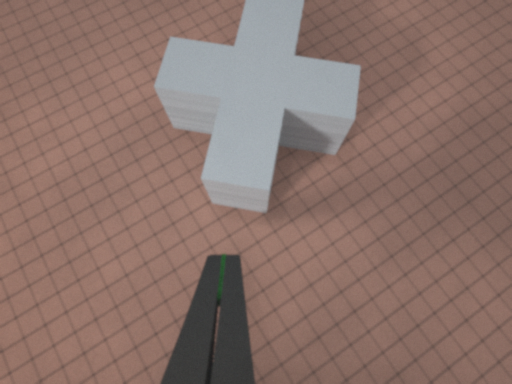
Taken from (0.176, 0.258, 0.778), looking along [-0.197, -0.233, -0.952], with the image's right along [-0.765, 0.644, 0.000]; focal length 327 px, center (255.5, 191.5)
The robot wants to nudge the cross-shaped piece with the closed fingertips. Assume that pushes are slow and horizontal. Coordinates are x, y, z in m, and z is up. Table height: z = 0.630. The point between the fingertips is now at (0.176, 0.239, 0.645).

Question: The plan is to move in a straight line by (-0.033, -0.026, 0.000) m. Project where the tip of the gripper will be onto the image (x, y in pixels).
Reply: (246, 162)

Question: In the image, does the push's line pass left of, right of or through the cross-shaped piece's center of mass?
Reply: Through it

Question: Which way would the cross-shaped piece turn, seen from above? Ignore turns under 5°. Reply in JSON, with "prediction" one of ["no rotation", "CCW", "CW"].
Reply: {"prediction": "no rotation"}
